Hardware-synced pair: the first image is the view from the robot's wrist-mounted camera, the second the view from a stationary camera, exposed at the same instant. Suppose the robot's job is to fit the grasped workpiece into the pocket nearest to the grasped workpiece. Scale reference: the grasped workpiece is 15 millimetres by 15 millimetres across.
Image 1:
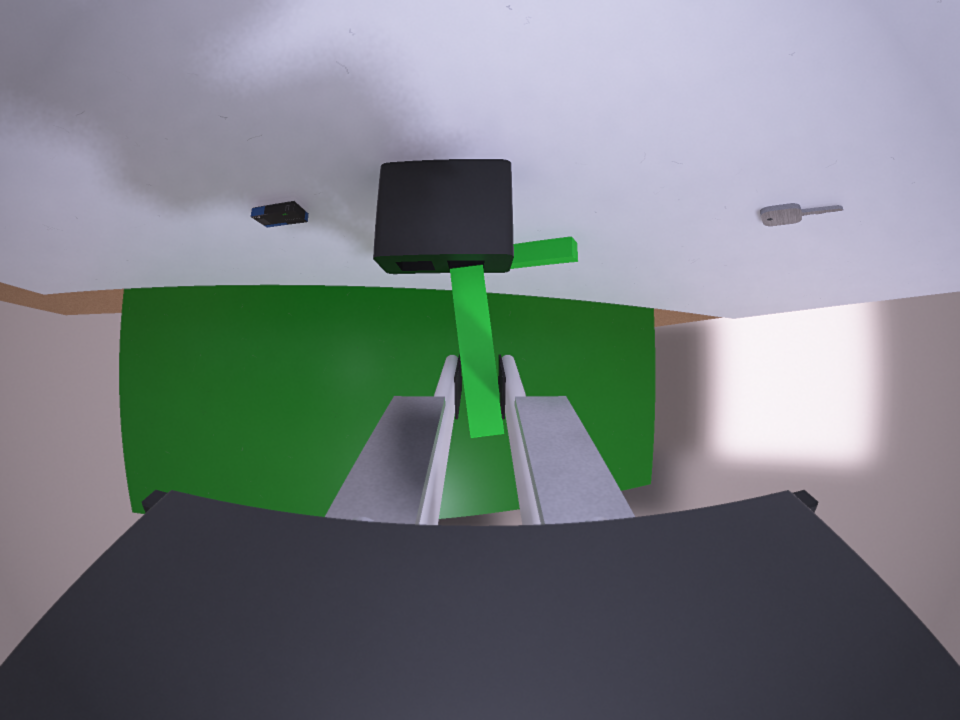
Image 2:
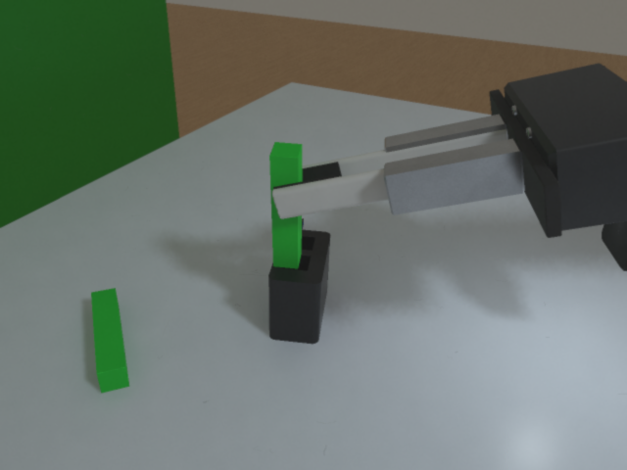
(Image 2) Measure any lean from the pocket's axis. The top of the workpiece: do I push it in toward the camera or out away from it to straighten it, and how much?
Out away from the camera, 7 degrees
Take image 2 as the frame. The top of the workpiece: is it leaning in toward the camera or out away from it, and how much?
In toward the camera, 7 degrees
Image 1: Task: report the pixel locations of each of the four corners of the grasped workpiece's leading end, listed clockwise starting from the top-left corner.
(449, 268), (482, 264), (482, 272), (452, 276)
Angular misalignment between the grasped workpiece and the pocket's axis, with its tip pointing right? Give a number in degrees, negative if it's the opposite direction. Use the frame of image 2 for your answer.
1
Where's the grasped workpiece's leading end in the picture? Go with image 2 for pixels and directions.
(287, 259)
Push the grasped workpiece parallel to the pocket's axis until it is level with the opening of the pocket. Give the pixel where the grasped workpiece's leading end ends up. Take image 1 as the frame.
(466, 268)
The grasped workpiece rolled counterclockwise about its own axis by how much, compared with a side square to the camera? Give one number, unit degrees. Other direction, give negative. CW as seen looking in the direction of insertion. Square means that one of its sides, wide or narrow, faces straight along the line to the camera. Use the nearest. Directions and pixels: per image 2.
-10
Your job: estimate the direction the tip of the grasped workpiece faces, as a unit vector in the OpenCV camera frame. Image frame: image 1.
[-0.12, -0.99, 0.03]
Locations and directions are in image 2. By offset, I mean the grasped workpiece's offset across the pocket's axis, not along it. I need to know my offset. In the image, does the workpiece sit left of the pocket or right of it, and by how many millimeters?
Left of it, 5.3 mm
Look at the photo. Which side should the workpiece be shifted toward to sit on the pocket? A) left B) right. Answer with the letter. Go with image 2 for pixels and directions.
B
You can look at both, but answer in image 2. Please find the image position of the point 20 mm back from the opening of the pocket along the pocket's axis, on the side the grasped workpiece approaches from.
(296, 234)
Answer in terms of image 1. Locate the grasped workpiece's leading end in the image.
(466, 270)
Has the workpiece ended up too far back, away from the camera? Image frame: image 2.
Yes
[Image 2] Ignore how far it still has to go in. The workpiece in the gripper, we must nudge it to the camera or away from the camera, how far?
To the camera, 0.7 mm.
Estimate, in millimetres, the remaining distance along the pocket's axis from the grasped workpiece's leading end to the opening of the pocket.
1.1 mm
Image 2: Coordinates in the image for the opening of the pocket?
(296, 262)
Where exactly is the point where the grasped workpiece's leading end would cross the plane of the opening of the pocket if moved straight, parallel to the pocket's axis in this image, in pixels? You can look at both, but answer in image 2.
(287, 261)
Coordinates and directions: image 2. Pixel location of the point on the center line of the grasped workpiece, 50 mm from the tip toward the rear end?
(286, 191)
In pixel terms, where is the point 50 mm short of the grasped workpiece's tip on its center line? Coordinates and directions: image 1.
(479, 376)
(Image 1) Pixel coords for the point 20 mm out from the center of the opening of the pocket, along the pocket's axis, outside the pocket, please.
(465, 308)
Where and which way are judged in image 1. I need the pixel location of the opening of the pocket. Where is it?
(466, 265)
